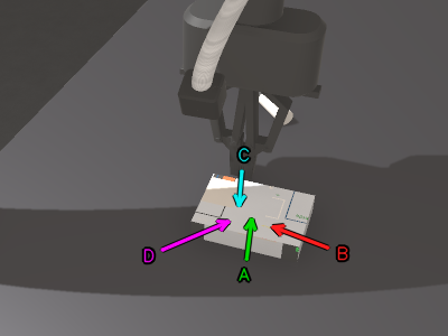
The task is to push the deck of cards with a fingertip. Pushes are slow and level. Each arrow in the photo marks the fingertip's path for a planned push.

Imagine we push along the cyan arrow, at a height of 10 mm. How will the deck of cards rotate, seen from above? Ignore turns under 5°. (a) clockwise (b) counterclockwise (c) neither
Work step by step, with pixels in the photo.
The push goes from (241, 171) to (239, 204).
In the photo, it goes mostly down.
The center of mass is at (253, 215).
The push's line passes left of the center of mass.
Pushing down, left of the center of mass, turns it counterclockwise.
Answer: b
